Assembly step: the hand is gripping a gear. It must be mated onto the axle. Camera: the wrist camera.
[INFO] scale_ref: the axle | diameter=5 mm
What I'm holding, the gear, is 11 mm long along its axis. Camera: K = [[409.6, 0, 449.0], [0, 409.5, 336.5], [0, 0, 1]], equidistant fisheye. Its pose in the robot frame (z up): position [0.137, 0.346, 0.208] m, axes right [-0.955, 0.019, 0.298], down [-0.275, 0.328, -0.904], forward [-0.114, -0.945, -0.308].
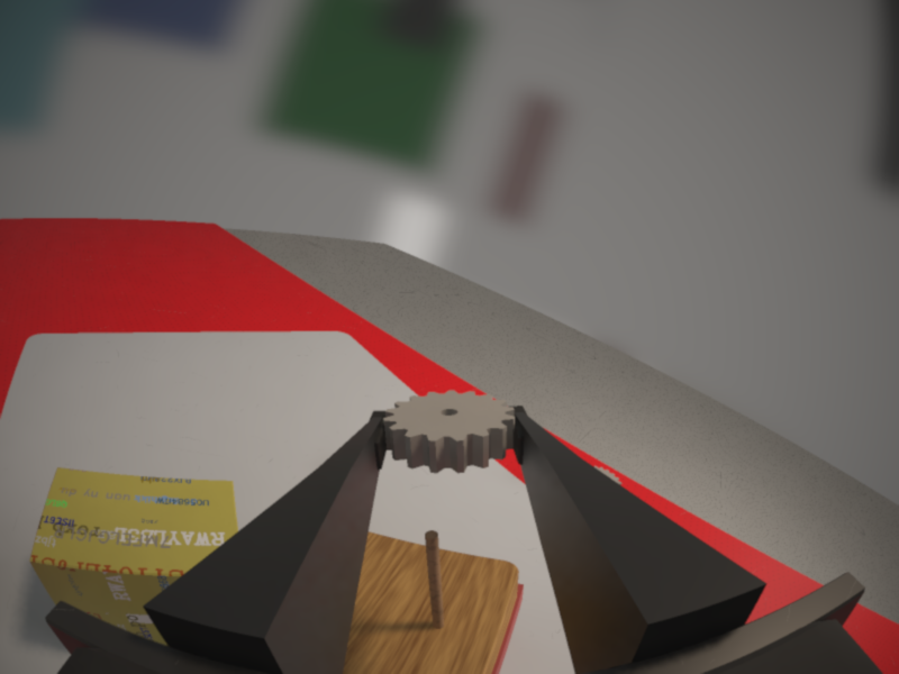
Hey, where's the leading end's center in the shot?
[450, 441]
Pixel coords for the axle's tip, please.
[431, 534]
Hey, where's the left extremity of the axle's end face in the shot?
[424, 534]
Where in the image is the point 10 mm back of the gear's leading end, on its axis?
[449, 414]
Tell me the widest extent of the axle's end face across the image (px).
14 px
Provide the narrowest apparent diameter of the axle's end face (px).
8 px
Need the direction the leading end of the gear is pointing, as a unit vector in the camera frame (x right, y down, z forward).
[0.03, 0.98, 0.21]
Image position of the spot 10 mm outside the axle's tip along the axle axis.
[430, 513]
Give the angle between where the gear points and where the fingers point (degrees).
90.0°
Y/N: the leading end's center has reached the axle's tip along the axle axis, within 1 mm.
No
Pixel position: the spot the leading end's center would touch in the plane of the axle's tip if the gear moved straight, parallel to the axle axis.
[453, 528]
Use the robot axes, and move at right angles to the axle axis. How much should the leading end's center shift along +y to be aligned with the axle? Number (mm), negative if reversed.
3.4
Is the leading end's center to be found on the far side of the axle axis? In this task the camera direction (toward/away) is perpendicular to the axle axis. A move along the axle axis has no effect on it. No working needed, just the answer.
Yes
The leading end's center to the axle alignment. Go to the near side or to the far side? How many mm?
Near side, 3.2 mm
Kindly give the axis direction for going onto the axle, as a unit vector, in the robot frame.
[-0.32, 0.13, -0.94]
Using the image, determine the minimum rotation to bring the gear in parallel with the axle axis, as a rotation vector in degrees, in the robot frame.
[0, 0, 0]
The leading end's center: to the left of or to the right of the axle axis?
Right
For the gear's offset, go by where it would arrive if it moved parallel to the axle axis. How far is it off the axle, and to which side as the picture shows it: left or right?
8.2 mm to the right
